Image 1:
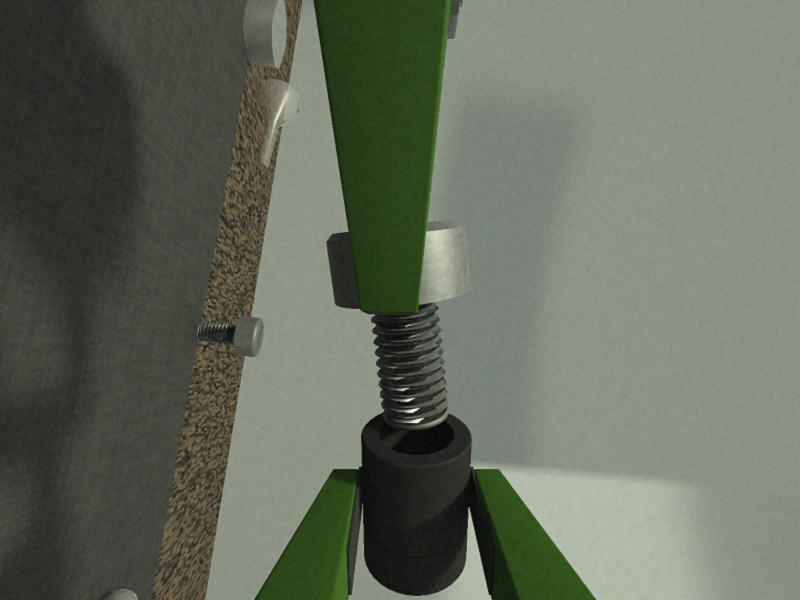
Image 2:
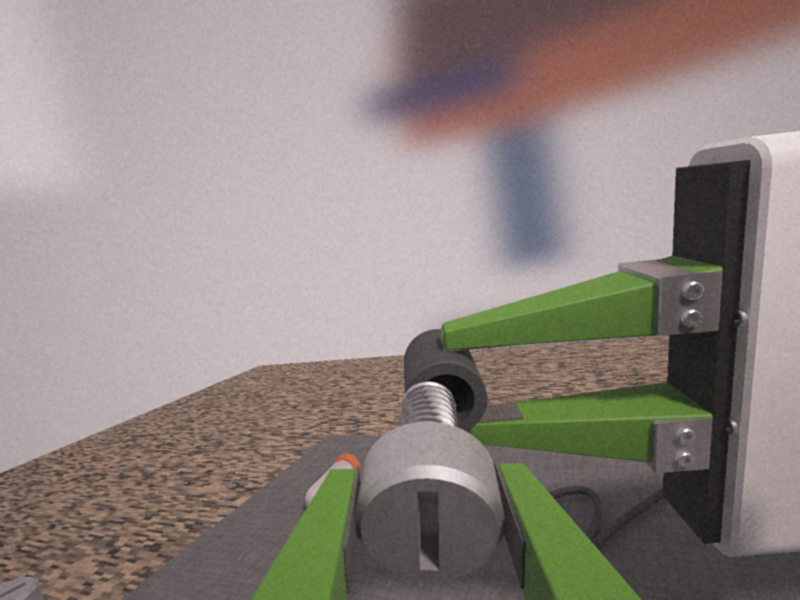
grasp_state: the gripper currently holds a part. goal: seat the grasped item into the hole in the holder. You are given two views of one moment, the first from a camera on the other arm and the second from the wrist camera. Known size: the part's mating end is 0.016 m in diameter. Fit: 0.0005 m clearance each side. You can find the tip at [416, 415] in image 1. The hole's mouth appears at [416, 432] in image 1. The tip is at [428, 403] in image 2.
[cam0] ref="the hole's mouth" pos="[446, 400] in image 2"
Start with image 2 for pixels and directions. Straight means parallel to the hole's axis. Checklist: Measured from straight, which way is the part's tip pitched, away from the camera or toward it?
The tip is pitched 6° toward the camera.
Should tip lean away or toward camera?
away
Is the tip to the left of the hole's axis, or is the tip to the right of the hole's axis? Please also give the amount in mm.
5.3 mm left
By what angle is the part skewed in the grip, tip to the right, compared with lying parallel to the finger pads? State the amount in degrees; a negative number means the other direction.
4
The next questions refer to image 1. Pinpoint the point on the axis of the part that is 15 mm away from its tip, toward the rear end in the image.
[409, 355]
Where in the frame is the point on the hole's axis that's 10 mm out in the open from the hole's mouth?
[416, 391]
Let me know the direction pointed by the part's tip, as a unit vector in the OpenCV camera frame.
[0.11, 0.98, 0.17]
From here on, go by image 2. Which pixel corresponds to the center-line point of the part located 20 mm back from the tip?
[428, 449]
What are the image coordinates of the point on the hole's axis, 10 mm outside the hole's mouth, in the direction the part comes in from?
[449, 417]
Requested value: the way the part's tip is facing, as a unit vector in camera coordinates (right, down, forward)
[0.06, -0.35, 0.94]
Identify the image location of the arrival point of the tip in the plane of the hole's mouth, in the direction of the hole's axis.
[428, 401]
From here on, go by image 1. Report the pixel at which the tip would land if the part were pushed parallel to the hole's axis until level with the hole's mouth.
[416, 420]
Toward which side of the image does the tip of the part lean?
Right
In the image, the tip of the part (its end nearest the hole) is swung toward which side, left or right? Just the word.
right
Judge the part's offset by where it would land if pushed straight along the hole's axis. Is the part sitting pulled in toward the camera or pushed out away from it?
Pushed out away from the camera, 5.4 mm.
